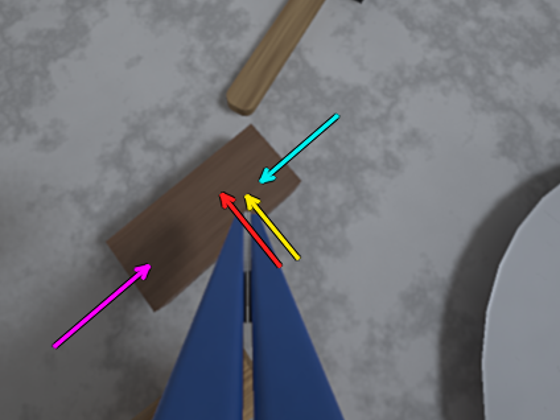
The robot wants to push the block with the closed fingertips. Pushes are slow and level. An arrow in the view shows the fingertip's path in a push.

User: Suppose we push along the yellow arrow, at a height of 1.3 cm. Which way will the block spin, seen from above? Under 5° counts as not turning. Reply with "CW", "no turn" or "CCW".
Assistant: CCW
